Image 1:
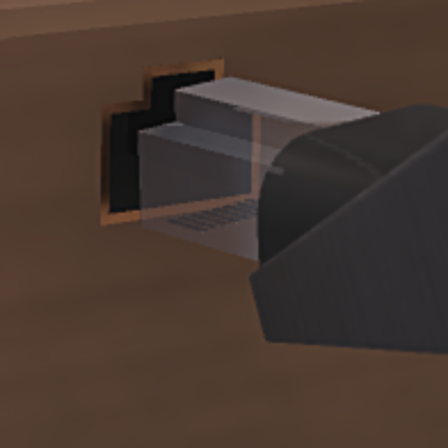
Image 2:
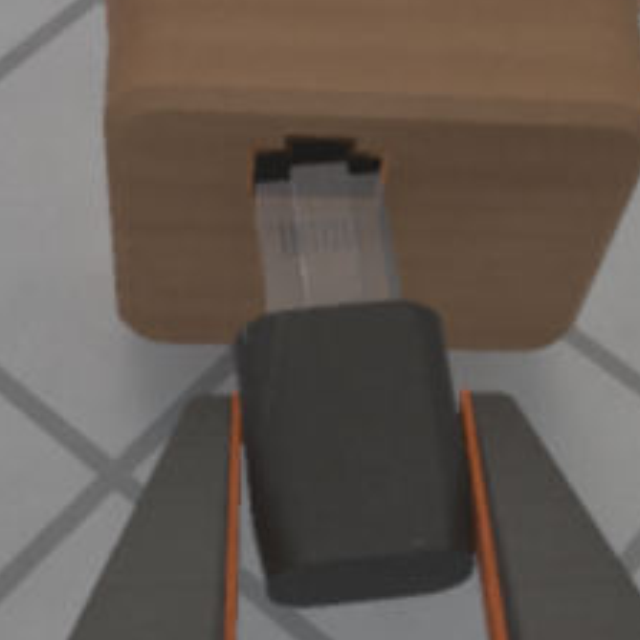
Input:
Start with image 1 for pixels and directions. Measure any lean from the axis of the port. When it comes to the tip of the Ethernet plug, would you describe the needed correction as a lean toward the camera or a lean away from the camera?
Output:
Away
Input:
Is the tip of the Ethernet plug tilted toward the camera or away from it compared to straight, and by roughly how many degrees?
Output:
Toward the camera, 5°
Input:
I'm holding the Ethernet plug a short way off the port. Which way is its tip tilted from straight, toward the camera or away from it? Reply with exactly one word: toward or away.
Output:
toward
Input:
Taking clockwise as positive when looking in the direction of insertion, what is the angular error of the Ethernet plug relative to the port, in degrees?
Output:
-4°
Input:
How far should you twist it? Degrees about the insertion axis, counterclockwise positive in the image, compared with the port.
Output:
-4
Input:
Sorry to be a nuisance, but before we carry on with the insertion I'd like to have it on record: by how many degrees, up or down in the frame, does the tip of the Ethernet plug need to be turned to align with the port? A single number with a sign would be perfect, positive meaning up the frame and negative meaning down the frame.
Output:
+2°
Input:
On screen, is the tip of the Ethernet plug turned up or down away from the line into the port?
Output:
down
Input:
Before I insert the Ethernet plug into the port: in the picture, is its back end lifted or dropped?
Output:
Lifted
